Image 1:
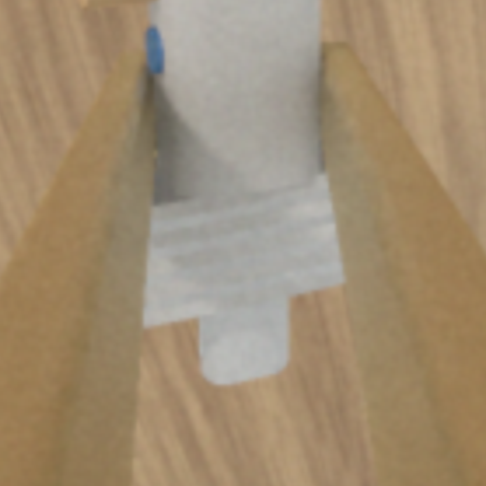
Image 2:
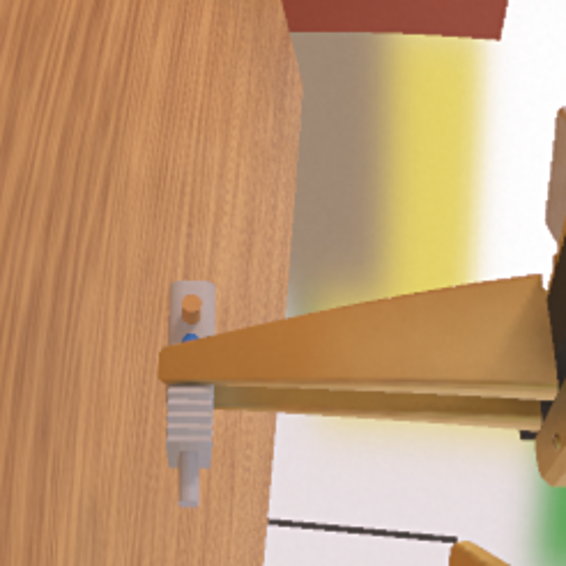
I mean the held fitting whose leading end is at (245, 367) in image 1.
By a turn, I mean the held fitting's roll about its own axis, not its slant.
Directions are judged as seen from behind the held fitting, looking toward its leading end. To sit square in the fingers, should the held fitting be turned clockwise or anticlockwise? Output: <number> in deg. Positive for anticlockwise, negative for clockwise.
-18.9
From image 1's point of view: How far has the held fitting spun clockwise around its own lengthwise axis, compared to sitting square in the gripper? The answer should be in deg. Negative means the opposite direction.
-18.9
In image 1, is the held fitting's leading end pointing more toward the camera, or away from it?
Away
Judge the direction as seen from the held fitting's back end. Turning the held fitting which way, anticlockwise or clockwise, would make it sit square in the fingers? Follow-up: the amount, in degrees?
Clockwise, 18.9 degrees
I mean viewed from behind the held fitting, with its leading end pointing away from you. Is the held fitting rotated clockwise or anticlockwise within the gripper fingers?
Anticlockwise
